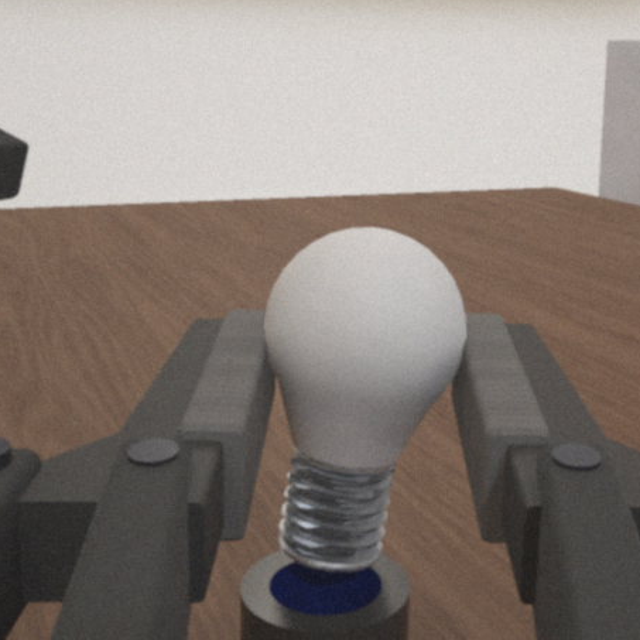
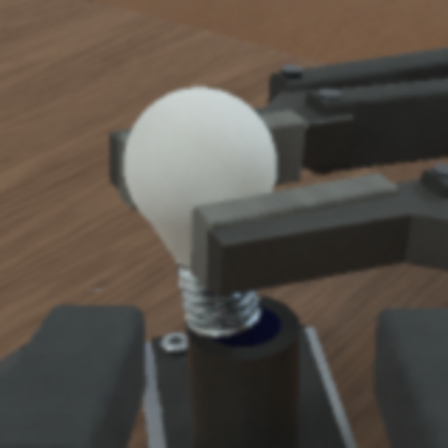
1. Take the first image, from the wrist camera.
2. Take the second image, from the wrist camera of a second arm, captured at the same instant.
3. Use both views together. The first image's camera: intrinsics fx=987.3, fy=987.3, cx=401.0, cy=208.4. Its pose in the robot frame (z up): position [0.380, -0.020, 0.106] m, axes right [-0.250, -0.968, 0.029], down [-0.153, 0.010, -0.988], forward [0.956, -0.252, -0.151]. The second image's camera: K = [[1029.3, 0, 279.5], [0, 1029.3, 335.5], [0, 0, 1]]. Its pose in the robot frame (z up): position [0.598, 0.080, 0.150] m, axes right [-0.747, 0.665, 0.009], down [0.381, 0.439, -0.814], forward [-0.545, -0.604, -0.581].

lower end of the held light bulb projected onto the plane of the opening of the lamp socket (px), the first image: (328, 567)
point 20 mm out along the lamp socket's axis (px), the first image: (328, 435)
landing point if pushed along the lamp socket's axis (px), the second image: (223, 330)
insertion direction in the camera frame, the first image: [-0.03, 0.99, 0.15]
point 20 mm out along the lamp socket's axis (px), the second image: (241, 232)
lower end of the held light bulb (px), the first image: (328, 548)
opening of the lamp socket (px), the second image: (243, 325)
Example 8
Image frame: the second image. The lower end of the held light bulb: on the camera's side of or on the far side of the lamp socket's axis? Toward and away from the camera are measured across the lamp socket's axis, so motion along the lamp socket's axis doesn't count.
camera's side
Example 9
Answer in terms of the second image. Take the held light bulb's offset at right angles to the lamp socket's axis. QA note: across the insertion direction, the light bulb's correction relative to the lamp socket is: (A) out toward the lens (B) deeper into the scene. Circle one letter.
B
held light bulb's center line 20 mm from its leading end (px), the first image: (353, 402)
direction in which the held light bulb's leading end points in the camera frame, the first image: [-0.17, 0.98, 0.10]
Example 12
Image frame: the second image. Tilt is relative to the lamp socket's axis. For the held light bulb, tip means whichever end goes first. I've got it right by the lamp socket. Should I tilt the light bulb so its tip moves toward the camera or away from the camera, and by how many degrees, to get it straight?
Tip away from the camera, 6°
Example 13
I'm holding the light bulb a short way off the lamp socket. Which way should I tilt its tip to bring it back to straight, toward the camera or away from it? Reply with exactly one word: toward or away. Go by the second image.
away
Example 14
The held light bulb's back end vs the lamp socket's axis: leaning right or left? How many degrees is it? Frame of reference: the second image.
6 degrees left
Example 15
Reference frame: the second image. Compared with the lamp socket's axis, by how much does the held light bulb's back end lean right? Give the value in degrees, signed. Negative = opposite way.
-6
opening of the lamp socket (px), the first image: (325, 584)
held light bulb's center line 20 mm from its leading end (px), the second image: (208, 219)
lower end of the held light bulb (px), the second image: (223, 318)
